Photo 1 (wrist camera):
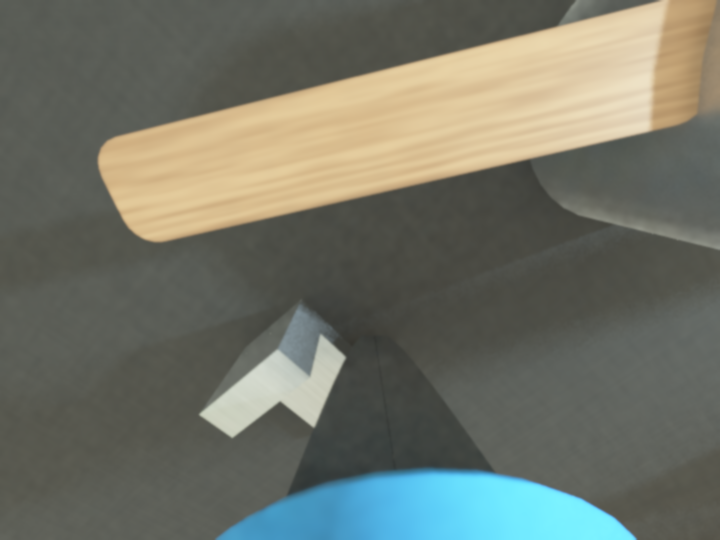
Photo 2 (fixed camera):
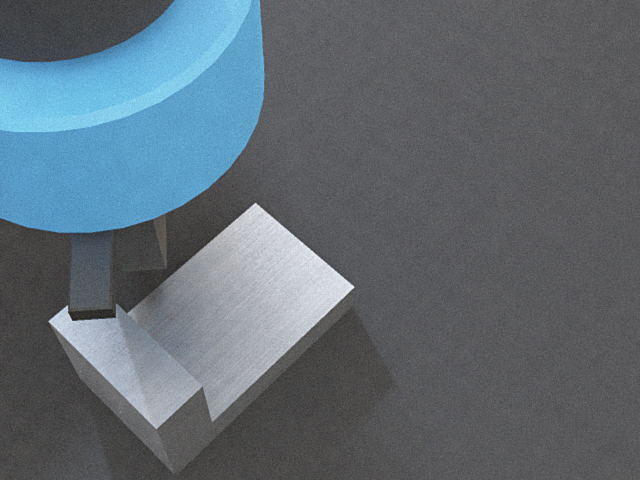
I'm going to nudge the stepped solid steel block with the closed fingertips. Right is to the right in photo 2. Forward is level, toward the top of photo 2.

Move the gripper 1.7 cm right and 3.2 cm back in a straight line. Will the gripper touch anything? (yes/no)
yes
